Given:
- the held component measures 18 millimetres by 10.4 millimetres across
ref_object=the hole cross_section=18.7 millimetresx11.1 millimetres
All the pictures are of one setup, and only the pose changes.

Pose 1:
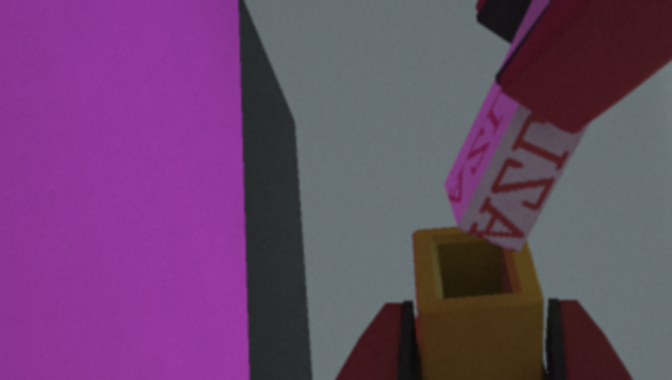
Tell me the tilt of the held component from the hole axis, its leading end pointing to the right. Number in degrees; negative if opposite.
-28
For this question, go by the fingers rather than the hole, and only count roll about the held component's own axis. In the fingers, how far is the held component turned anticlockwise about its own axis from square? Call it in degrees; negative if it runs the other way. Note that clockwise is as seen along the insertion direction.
-3
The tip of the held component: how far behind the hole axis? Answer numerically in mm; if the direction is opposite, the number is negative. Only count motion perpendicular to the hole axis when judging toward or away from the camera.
-3.9
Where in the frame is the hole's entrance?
[473, 262]
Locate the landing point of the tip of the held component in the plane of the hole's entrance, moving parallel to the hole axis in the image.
[480, 274]
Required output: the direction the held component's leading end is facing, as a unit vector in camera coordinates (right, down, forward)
[-0.41, 0.80, 0.43]
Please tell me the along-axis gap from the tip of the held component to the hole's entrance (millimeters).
10.0 mm

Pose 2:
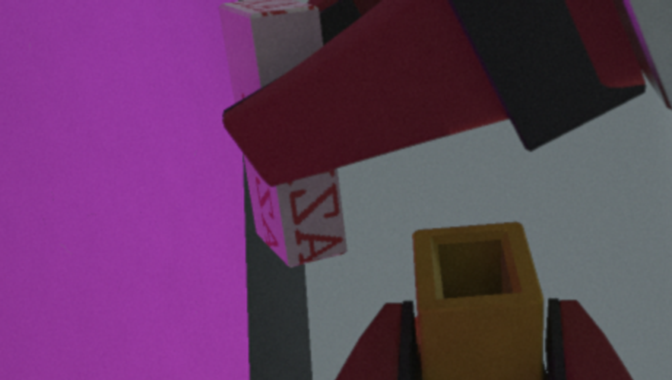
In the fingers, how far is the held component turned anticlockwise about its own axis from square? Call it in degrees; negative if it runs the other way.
+24
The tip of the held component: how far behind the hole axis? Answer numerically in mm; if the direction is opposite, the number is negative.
+10.0
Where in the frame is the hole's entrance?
[473, 262]
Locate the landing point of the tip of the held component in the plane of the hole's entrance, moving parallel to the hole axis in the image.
[302, 251]
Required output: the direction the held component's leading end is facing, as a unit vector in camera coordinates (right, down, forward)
[0.07, 0.88, 0.48]
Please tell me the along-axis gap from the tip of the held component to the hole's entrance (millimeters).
1.3 mm

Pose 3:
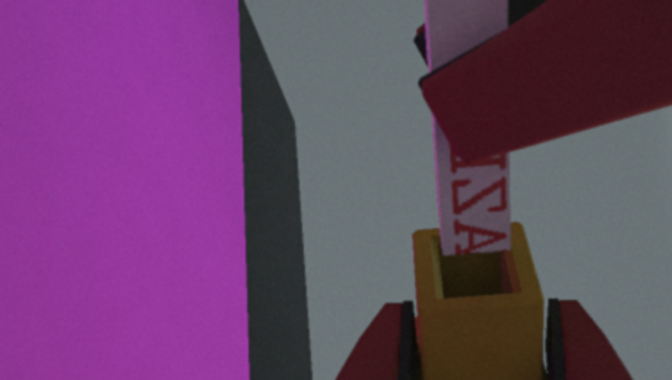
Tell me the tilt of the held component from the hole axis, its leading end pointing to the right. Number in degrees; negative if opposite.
0
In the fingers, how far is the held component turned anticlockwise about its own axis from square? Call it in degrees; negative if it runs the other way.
0
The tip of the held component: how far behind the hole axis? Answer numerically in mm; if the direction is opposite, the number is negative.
0.0
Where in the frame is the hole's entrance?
[473, 262]
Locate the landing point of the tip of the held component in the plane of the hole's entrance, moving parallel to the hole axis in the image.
[473, 262]
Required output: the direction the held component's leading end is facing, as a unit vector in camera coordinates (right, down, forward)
[0.07, 0.81, 0.58]
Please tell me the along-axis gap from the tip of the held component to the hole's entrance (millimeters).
6.5 mm

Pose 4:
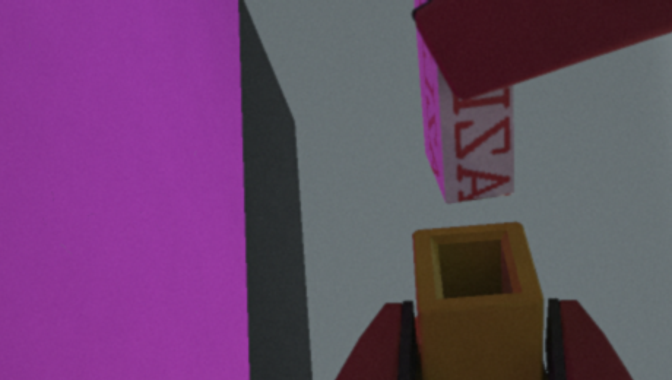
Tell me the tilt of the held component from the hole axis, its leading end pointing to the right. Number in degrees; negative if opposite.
0
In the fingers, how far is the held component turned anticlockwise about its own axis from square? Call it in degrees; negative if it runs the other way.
+6
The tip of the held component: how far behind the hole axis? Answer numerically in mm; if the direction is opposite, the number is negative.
0.0
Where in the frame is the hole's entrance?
[473, 262]
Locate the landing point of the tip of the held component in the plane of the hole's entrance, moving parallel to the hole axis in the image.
[471, 262]
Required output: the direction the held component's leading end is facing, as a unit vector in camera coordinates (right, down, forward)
[0.08, 0.80, 0.60]
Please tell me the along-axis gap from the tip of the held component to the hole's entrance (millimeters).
15.7 mm

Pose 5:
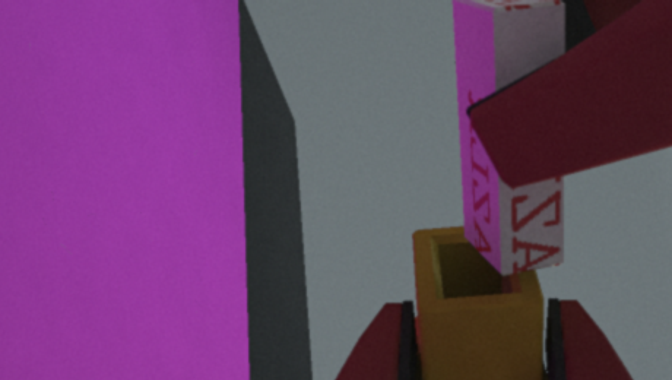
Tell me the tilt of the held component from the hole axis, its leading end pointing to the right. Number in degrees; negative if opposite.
+1
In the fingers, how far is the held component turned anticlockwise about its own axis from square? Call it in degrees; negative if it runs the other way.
+14
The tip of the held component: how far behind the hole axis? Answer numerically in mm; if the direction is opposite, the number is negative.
+0.7
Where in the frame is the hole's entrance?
[473, 262]
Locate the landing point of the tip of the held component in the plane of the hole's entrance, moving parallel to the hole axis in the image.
[512, 259]
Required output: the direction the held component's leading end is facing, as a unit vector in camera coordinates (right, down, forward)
[0.07, 0.88, 0.47]
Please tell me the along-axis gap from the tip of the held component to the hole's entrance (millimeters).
1.3 mm

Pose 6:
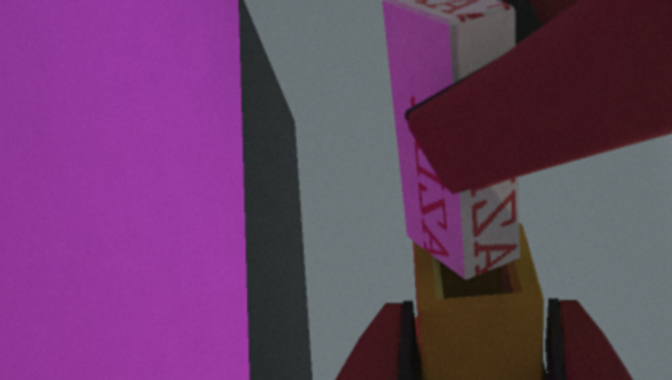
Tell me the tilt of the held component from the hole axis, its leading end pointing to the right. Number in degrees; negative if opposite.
+1
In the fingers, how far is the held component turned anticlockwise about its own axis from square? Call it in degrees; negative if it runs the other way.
+29
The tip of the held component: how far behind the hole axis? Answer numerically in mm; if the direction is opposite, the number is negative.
-0.2
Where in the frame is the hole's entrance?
[473, 262]
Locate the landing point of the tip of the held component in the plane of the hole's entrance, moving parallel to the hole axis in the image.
[462, 263]
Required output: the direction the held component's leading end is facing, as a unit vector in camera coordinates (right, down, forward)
[0.09, 0.81, 0.58]
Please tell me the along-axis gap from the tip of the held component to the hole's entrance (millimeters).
2.7 mm

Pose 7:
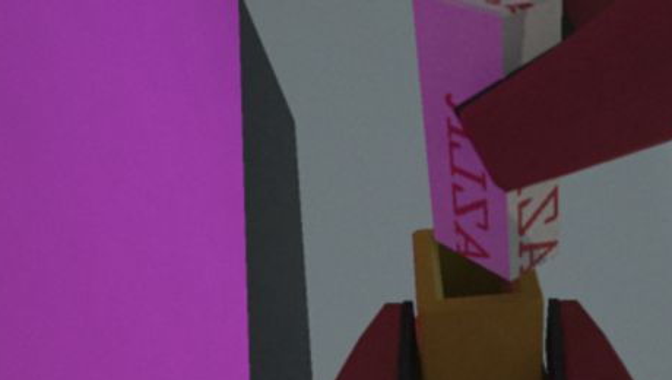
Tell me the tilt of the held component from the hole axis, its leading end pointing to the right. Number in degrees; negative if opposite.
+1
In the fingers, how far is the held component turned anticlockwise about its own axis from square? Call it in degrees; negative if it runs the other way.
+28
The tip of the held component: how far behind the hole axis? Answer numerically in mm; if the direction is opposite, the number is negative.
-4.8
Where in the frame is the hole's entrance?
[473, 262]
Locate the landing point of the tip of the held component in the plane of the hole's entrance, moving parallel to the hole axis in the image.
[496, 276]
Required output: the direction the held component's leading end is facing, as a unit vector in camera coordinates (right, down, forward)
[0.09, 0.79, 0.60]
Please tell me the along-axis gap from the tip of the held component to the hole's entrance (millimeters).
5.0 mm

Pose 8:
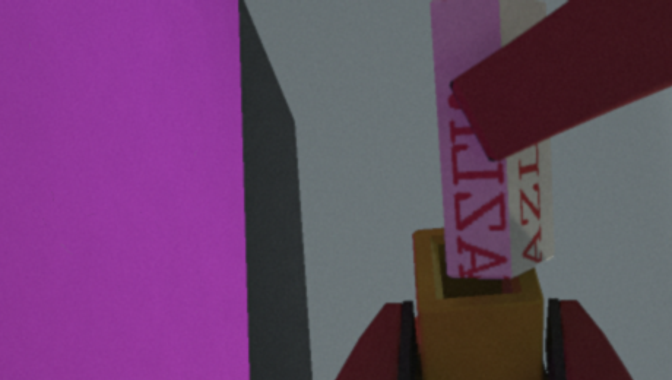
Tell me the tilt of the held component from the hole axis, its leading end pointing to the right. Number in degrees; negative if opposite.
+1
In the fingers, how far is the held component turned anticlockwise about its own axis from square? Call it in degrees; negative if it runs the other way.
-29
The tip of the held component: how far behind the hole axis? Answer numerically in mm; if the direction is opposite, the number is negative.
-8.2
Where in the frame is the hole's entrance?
[473, 262]
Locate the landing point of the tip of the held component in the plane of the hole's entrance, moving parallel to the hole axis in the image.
[503, 287]
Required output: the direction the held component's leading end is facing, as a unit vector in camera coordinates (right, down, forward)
[0.07, 0.96, 0.25]
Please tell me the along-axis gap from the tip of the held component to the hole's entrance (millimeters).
3.6 mm
